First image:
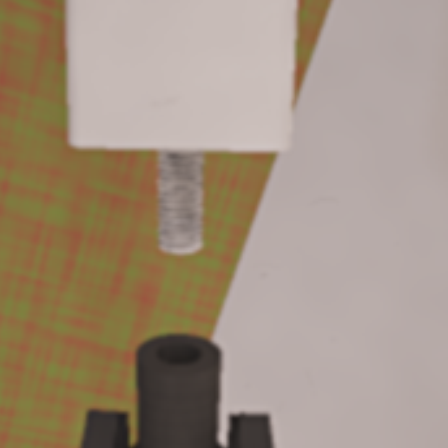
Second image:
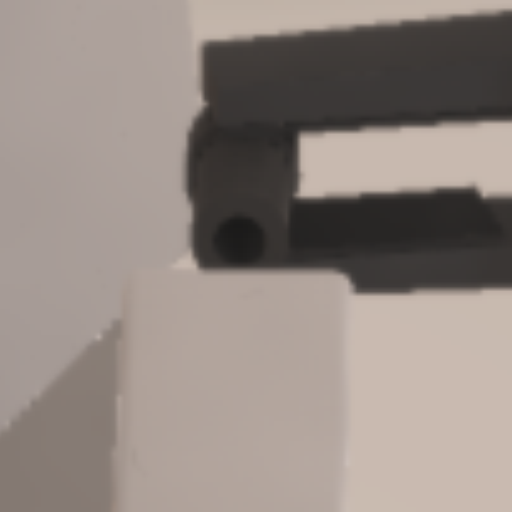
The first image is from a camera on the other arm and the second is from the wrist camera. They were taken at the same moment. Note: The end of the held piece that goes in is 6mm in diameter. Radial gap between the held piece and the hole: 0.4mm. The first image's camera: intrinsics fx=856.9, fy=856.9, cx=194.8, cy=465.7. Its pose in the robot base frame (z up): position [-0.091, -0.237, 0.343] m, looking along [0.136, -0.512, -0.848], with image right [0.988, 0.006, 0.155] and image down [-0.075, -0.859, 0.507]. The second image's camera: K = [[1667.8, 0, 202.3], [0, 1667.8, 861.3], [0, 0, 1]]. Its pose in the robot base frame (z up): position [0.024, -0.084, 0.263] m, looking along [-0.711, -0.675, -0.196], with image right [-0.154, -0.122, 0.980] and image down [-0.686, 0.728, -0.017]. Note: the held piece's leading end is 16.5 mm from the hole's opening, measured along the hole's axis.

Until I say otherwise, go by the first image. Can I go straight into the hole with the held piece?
Yes. It's lined up and straight, so guide it straight in.
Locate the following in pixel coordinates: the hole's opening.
(179, 353)
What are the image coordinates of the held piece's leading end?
(180, 245)
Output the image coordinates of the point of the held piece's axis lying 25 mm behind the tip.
(182, 42)
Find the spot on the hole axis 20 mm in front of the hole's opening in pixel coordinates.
(180, 220)
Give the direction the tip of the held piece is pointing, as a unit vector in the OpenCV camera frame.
[-0.02, 0.81, 0.59]
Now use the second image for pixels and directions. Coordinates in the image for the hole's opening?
(240, 241)
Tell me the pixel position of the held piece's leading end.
(238, 304)
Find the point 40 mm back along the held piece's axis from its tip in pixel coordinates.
(231, 492)
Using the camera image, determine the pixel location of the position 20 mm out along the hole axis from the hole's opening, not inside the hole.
(237, 319)
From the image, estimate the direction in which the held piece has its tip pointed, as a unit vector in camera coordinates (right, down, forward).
[0.03, -0.72, 0.69]
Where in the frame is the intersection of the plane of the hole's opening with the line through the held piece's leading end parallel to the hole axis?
(240, 241)
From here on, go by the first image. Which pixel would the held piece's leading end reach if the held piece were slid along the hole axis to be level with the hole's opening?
(179, 353)
